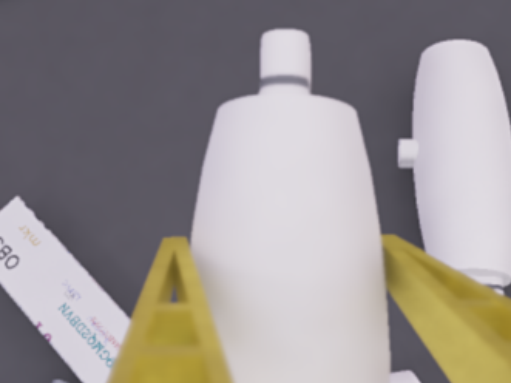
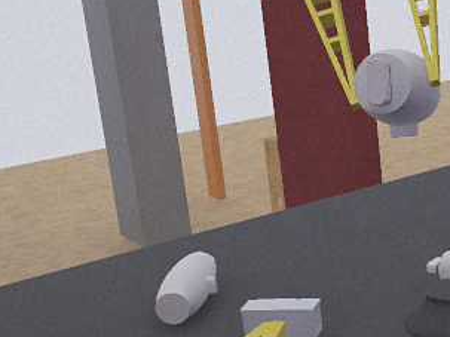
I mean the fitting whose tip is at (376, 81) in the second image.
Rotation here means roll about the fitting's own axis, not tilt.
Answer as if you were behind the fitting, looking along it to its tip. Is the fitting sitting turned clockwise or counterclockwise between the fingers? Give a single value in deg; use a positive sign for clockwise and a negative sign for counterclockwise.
-13

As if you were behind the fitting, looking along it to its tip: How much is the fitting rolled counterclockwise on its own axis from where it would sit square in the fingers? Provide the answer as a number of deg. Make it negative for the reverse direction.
13

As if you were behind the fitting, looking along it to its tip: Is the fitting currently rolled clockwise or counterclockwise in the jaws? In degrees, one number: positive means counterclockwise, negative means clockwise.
13

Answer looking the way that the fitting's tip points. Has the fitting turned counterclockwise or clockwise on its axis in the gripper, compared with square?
Counterclockwise
